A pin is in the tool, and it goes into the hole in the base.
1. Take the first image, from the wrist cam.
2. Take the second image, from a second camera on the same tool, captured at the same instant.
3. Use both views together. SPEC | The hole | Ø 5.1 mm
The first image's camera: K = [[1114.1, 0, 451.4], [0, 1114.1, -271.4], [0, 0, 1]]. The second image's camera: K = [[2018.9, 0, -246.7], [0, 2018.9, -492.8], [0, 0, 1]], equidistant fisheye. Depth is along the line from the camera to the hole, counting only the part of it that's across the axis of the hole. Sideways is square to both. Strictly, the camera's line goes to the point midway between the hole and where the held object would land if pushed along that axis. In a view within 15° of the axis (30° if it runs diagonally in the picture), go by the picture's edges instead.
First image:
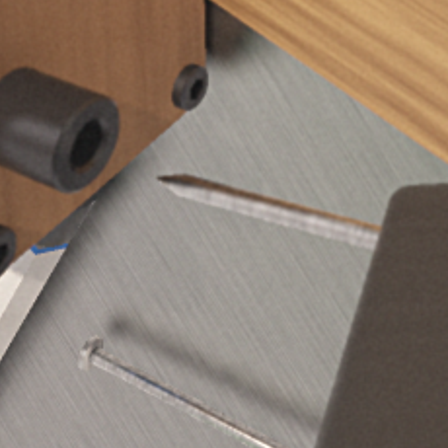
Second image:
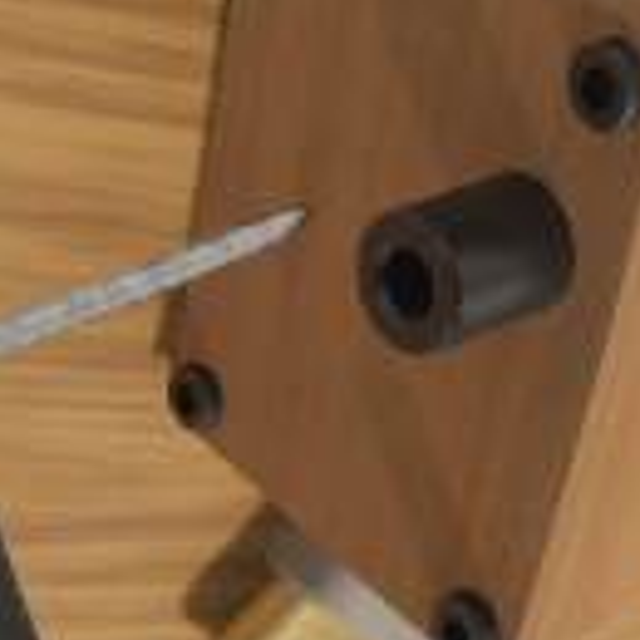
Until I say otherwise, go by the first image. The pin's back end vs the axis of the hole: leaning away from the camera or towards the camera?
Towards

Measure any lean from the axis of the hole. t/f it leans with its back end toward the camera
true

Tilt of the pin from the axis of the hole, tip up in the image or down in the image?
Down

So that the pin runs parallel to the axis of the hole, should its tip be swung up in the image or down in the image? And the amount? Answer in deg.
4.8° up

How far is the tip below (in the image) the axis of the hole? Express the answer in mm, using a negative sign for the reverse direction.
+0.5

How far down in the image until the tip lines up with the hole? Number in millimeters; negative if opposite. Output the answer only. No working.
-0.5

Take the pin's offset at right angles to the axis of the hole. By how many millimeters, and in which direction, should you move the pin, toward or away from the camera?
6.6 mm toward the camera
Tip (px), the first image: (157, 177)
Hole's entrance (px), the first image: (89, 145)
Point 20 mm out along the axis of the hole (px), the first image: (244, 206)
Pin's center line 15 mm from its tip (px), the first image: (271, 209)
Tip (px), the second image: (313, 211)
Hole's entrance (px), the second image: (403, 285)
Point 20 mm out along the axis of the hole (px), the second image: (160, 367)
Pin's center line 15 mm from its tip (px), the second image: (122, 289)
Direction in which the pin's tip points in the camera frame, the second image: [0.91, -0.15, 0.39]
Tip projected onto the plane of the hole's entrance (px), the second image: (375, 192)
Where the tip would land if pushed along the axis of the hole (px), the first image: (118, 162)

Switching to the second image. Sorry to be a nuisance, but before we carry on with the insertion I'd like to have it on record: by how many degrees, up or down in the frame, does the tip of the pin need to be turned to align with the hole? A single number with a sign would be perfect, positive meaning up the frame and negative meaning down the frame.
-4.8°

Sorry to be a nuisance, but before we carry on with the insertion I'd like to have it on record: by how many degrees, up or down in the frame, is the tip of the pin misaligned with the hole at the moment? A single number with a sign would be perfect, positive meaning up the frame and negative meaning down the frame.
+4.8°
